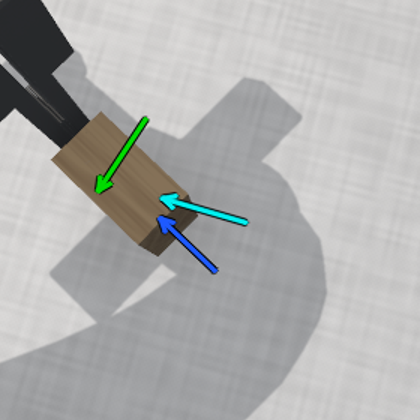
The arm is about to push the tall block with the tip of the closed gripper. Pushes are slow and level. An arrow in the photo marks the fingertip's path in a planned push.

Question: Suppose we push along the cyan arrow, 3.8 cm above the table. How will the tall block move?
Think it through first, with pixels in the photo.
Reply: The push goes from (245, 222) to (162, 198).
In the photo, it goes mostly left.
The center of mass is at (132, 191). Projected to the push's height, it's at (129, 187).
The push's line passes through the center of mass.
Pushing left, through the center of mass, slides it with almost no turn.
Answer: It slides along with almost no turn.
